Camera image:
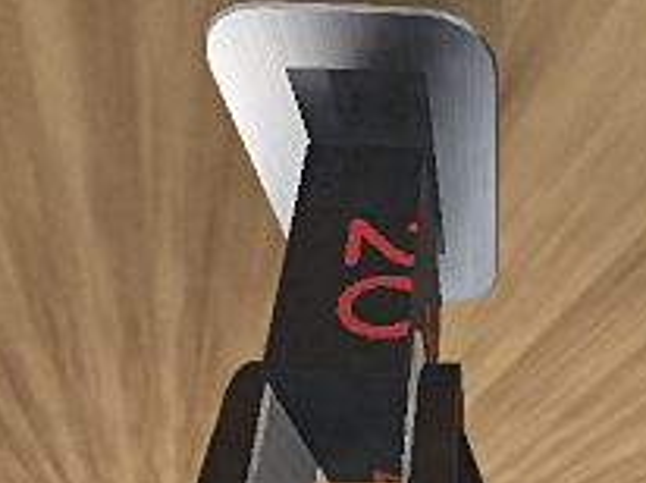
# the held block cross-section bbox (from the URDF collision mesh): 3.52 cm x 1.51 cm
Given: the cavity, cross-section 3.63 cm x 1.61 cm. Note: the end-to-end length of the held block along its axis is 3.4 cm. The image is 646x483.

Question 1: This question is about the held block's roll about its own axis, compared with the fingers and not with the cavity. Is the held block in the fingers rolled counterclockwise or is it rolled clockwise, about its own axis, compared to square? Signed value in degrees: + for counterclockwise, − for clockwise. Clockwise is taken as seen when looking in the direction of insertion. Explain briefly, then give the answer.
Across its leading end, its midline runs from [334, 231] to [434, 233]
Square in the fingers, that would run from [334, 231] to [434, 233]
So it's rolled about 0°
So: 0
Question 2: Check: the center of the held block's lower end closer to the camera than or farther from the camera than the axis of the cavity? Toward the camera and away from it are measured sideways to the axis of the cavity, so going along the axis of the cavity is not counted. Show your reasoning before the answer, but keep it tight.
Leading end at [384, 232], cavity at [379, 176]
Gap along the axis ≈ 1.0 mm
Pushed straight in, it lands at [385, 227]
Its miss has a component of 49.2 px farther from the camera
Scale that way ≈ 4.35 px/mm
Offset = 49.2 / 4.35 = 11.3 mm
So: farther
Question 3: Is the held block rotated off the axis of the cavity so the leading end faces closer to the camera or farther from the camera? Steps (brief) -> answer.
If it were straight, the held block would be seen about 54° from end-on
It's seen about 51° from end-on
Its tail end leans 54 - 51 = 3° closer to the camera, so its leading end points farther from the camera
So: farther
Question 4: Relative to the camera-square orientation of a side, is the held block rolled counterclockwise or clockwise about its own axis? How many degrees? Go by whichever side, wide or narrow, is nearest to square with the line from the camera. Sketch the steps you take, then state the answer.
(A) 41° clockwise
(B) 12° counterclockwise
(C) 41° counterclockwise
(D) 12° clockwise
Across its leading end, its midline runs from [334, 231] to [434, 233]
Square to the camera, that would run from [333, 224] to [434, 239]
So it's rolled about 12° counterclockwise
So: B
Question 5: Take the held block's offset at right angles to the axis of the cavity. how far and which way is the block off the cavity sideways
1.7 mm right
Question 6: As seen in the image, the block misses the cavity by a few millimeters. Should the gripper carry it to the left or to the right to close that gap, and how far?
To the left, 1.7 mm
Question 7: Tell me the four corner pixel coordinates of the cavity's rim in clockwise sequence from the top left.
[284, 66], [426, 71], [445, 254], [345, 252]
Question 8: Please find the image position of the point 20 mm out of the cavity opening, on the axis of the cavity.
[364, 300]
